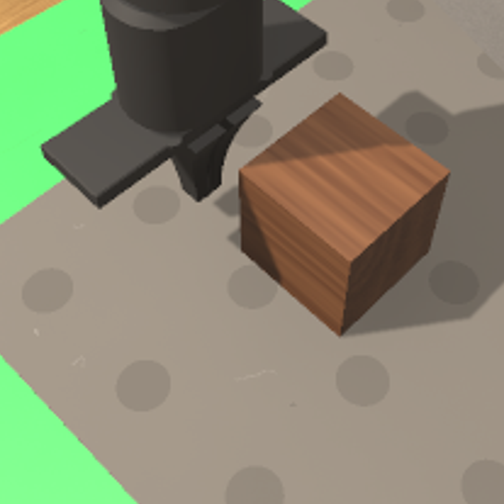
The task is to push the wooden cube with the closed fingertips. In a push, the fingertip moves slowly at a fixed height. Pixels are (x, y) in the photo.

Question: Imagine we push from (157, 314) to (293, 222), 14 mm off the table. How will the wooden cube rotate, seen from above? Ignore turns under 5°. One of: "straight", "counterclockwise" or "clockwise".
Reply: clockwise

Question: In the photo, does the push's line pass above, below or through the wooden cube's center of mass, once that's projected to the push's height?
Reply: Above it

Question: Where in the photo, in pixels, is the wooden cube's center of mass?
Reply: (339, 213)

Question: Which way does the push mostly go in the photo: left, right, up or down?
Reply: right
